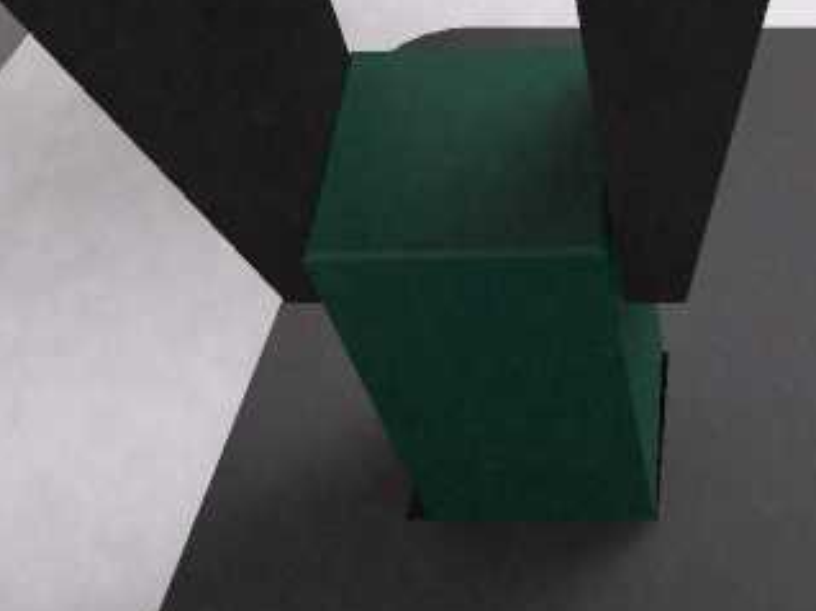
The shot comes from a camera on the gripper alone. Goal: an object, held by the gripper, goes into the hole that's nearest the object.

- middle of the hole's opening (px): [545, 430]
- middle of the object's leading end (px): [552, 429]
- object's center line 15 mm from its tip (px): [515, 302]
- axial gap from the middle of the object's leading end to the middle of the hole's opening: 2.0 mm
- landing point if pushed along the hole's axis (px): [555, 448]
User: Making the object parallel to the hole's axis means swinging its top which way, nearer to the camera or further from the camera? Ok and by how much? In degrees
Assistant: further, 12°
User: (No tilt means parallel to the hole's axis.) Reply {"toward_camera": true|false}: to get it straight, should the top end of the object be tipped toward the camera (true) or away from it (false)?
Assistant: {"toward_camera": false}
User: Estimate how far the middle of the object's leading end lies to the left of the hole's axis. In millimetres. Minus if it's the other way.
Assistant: -0.5
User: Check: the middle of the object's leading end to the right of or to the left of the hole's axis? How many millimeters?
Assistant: right, 0.5 mm
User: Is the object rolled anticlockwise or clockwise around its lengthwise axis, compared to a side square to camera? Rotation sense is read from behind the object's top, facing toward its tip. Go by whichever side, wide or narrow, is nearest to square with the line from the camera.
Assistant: clockwise
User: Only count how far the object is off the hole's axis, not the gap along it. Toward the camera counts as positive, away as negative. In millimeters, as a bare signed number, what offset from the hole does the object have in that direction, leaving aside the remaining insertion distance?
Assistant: 2.1
